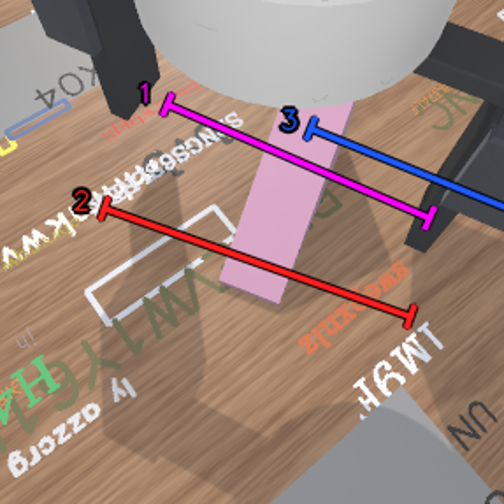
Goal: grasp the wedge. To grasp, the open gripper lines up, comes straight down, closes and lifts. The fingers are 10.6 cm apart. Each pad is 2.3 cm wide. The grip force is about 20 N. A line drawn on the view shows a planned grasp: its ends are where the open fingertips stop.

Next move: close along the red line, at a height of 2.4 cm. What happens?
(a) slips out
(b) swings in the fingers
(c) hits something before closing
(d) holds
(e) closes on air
e
